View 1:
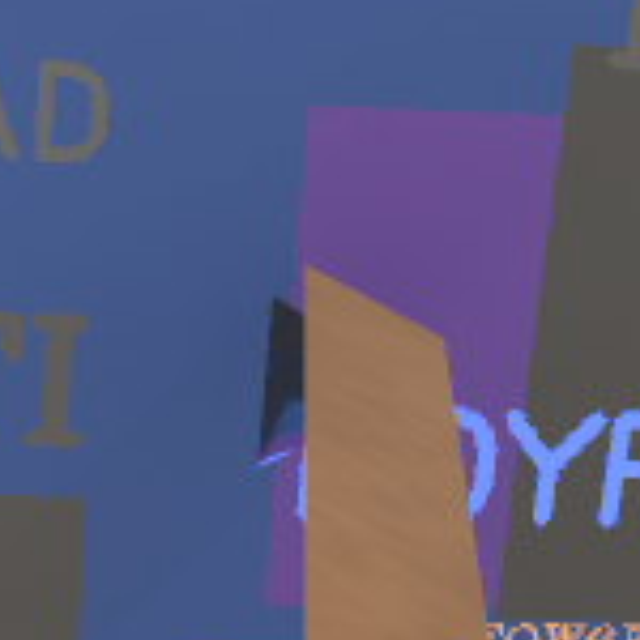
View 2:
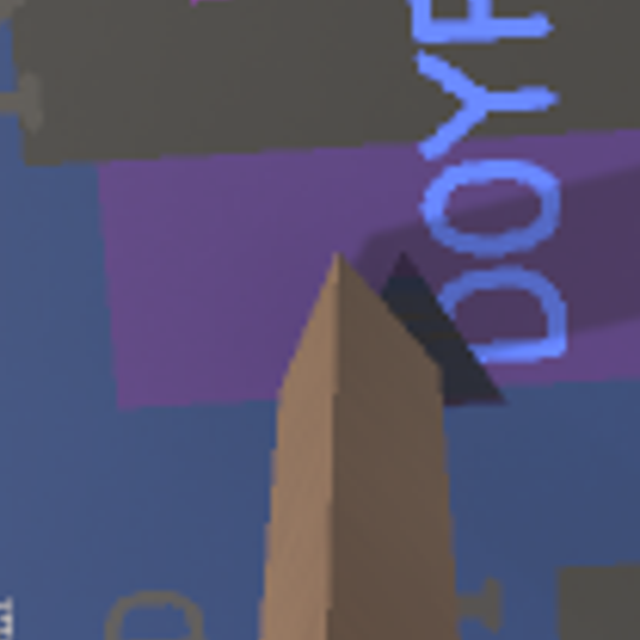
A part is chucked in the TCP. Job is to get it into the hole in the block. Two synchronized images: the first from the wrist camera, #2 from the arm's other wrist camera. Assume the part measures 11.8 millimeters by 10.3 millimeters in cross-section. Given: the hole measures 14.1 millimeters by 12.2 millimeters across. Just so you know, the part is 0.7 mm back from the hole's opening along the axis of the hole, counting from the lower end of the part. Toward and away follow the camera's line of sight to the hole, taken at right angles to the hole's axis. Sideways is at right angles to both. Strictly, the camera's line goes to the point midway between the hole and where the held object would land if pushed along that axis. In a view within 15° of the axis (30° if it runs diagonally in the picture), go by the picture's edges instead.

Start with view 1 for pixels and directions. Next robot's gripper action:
Tilt the part's rear end 7° right and 3° away from the camera, pivoting on its leading end. Twist it 5° clockwise, as seen from its rear end. Move the part 3.5 mm left and 2.9 mm away from the camera. Then push it straight in.
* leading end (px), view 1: [351, 338]
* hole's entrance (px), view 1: [318, 384]
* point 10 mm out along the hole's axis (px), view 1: [337, 440]
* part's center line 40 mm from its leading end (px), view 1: [364, 591]
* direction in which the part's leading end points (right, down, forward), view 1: [0.05, -0.39, 0.92]
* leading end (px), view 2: [352, 336]
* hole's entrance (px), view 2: [410, 357]
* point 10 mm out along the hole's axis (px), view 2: [412, 397]
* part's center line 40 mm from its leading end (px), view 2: [349, 615]
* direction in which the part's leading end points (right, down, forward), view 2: [0.00, -0.34, 0.94]
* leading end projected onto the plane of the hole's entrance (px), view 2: [352, 334]
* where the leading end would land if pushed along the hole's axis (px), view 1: [349, 335]
